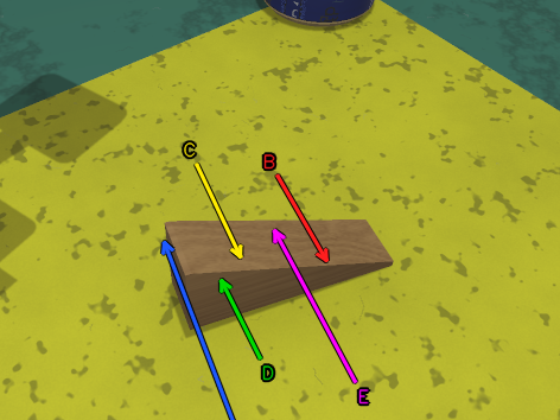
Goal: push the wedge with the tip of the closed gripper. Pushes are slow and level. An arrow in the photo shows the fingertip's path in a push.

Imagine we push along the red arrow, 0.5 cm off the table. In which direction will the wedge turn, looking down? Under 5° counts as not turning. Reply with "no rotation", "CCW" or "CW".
CW
